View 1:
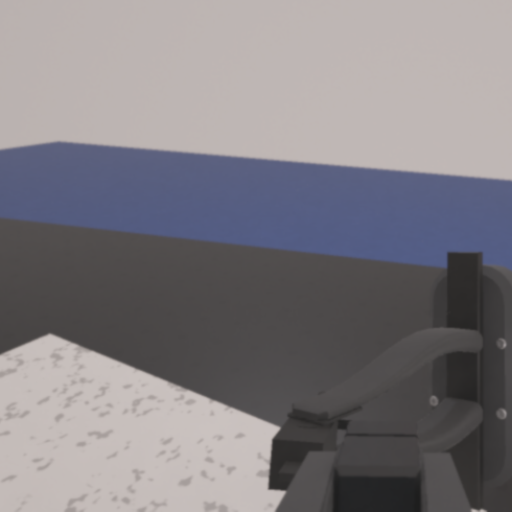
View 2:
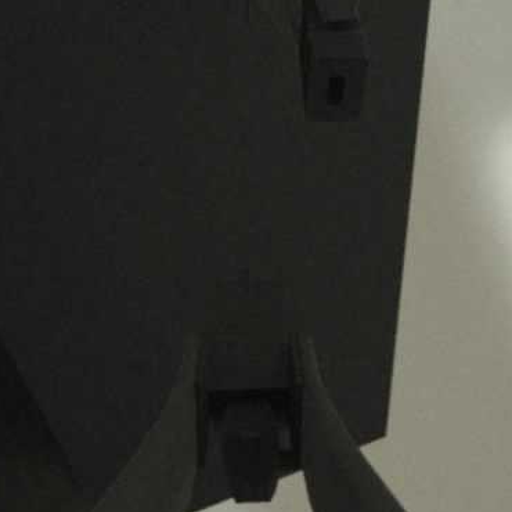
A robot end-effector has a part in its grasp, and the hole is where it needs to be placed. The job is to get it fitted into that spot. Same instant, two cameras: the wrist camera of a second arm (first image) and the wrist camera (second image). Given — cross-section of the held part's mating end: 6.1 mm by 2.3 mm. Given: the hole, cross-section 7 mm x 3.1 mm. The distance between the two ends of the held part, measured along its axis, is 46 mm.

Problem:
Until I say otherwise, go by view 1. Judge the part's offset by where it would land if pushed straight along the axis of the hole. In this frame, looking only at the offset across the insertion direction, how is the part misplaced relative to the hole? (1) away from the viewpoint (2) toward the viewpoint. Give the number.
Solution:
1

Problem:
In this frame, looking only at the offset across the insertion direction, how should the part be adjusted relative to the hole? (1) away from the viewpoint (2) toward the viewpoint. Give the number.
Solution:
2

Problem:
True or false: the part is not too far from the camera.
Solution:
False

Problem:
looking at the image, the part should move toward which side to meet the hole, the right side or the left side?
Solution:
the right side

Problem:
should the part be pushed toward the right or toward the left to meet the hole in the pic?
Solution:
toward the right

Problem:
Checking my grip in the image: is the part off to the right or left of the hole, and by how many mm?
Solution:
Left, 19 mm

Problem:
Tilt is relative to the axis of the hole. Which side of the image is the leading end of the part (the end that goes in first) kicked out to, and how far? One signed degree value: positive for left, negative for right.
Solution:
3°

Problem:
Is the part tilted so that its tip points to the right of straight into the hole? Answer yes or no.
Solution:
no

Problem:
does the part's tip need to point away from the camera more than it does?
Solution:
no
